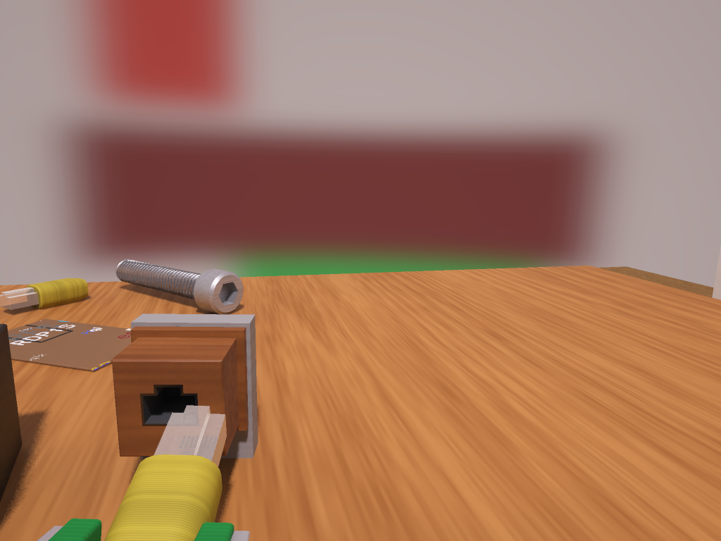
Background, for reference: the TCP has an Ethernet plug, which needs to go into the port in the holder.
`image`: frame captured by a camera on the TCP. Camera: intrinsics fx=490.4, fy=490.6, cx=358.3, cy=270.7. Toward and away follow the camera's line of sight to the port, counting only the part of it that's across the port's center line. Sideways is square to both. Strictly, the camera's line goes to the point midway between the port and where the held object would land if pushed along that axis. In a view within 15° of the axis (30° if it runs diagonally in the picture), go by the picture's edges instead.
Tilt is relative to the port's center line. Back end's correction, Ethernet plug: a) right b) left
b

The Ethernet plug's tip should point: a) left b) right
b

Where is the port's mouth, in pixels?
(169, 409)

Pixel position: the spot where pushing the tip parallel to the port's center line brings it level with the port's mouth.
(208, 409)

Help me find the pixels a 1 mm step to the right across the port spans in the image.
4.3

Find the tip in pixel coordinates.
(200, 423)

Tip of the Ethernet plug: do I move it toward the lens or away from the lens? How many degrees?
Away from the lens, 12°

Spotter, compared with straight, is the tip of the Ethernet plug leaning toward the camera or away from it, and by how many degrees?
Toward the camera, 12°

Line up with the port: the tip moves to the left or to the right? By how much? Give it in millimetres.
7.6 mm left

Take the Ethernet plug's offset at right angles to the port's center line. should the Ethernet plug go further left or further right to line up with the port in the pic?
further left

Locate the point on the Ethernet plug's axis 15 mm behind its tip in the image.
(181, 478)
